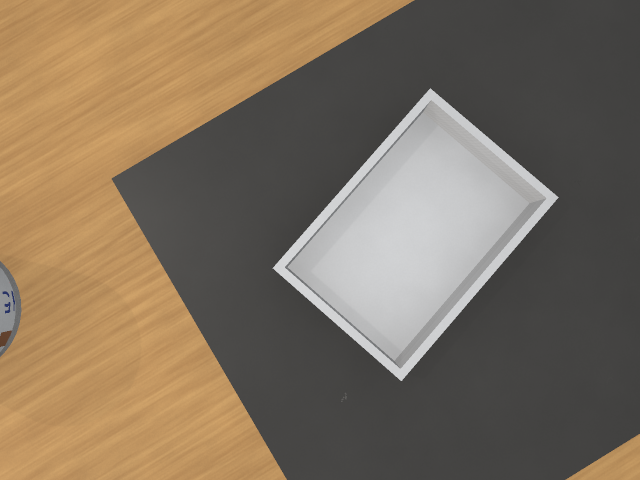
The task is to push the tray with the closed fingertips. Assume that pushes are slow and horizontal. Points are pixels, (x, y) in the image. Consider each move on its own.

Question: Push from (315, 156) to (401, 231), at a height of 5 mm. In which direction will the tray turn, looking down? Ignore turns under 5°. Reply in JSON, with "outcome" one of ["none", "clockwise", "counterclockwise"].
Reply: {"outcome": "none"}

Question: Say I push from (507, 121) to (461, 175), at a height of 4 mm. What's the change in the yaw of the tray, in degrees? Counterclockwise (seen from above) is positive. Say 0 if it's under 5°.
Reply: 0

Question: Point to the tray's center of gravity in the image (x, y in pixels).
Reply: (410, 234)

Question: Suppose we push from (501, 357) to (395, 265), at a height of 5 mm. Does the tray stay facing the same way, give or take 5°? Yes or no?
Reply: No

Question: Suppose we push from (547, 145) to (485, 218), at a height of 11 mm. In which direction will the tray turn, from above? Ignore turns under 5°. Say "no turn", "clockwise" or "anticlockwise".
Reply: clockwise

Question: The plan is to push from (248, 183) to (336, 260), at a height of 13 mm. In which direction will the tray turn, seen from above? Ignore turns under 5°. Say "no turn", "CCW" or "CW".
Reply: CCW
